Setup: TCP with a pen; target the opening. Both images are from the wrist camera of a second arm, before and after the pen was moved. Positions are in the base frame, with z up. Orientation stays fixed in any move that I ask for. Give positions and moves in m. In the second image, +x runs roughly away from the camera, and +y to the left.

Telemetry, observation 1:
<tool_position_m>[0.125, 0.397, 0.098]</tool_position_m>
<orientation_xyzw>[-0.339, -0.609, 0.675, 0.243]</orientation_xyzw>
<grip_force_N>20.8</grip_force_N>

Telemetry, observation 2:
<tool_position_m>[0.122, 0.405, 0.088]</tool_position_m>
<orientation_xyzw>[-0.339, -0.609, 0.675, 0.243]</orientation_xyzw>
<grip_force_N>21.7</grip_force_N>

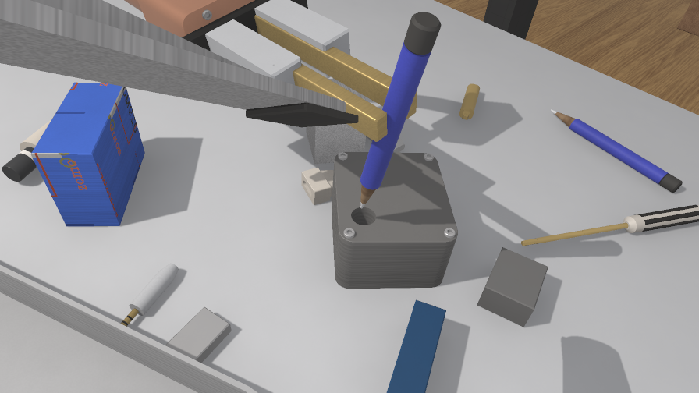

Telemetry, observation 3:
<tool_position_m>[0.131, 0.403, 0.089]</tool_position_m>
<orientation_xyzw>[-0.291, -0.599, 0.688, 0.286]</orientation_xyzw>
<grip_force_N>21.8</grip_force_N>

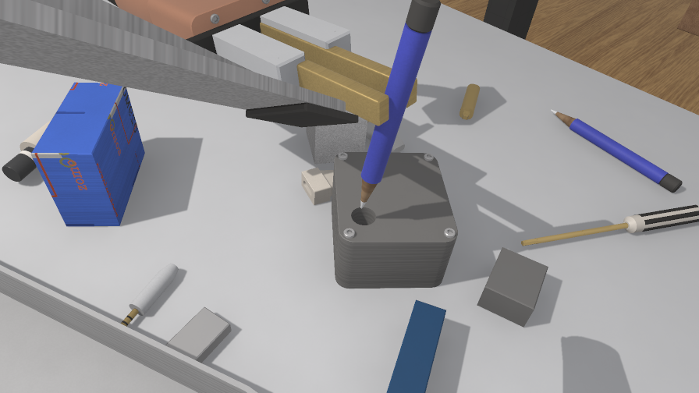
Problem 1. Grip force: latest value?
21.8 N
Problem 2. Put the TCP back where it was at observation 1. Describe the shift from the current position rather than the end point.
[-0.006, -0.006, 0.009]
